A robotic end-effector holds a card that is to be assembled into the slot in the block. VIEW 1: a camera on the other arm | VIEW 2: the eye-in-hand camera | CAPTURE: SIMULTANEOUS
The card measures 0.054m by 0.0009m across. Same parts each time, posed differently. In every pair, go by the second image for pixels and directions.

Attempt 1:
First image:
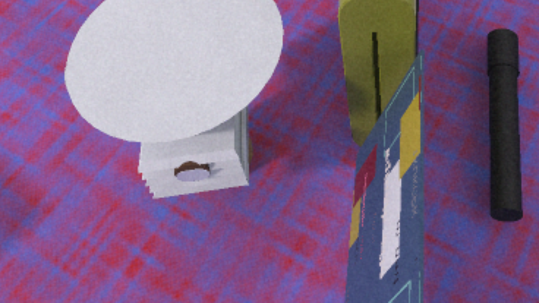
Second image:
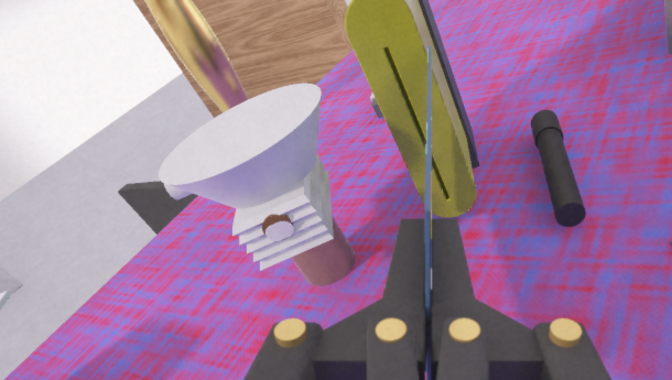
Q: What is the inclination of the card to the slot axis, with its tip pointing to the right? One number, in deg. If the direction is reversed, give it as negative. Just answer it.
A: 2
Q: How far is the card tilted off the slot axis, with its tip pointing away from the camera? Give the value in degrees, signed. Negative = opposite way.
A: 3
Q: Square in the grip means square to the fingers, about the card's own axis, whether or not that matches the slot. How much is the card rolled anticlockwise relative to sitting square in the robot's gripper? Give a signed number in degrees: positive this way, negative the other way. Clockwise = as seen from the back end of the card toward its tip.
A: 0
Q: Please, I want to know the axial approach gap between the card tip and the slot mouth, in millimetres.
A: 3.9

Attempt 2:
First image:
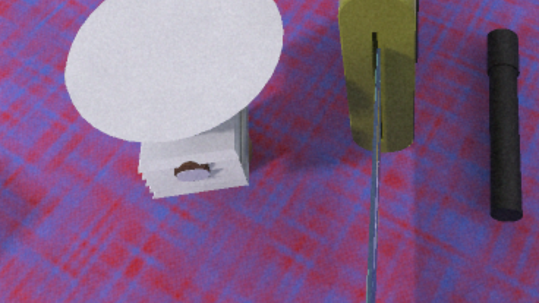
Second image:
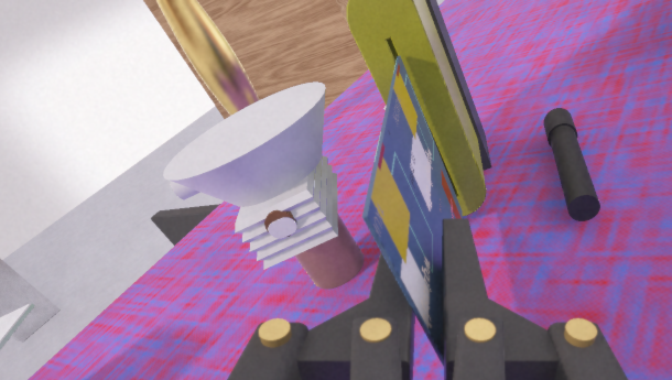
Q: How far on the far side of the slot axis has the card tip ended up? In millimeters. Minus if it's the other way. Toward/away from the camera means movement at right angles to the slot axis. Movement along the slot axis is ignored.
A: 4.0
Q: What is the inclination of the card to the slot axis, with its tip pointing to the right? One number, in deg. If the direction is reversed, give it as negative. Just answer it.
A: 0
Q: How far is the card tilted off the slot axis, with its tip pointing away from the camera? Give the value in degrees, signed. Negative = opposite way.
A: 0
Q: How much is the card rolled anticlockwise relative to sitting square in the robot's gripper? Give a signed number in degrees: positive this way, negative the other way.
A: 21
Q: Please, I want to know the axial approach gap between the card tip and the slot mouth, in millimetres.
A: 1.3

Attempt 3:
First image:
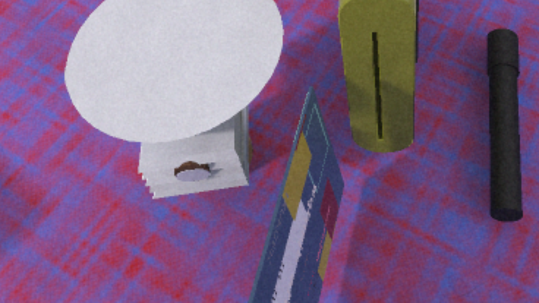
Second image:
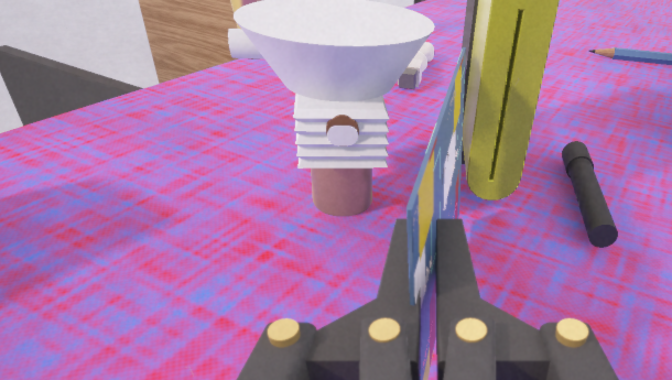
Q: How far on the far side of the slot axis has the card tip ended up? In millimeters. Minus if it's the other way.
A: 3.2
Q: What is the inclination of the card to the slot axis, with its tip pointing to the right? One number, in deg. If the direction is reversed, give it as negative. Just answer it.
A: 8
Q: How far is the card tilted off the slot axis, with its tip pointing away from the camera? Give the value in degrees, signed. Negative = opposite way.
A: 2
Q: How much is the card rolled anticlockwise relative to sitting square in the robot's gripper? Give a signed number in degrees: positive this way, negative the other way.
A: 0
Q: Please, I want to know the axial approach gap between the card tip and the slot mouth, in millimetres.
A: 10.3

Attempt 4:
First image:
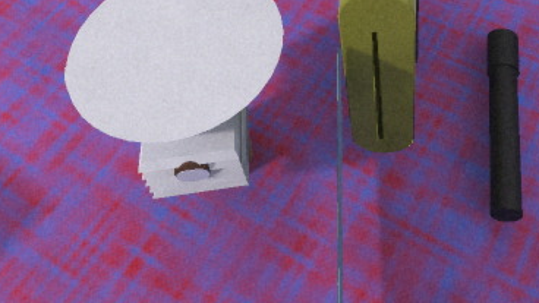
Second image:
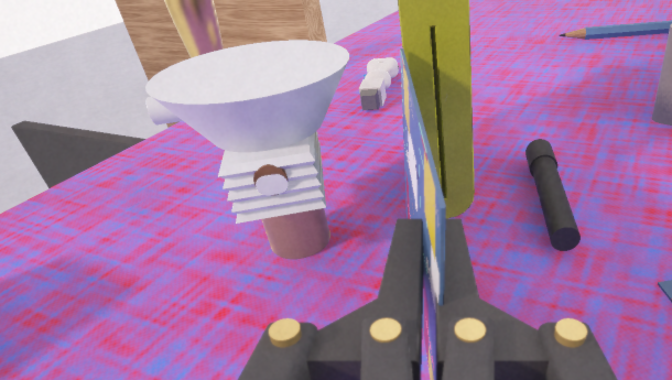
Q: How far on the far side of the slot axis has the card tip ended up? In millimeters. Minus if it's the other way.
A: 4.5
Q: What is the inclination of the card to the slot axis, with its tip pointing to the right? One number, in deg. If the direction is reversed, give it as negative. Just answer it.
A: -4
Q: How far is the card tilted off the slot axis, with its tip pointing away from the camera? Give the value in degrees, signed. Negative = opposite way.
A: 0
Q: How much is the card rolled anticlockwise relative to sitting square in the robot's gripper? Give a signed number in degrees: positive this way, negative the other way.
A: 0
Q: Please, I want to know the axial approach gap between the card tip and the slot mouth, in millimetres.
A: 1.4
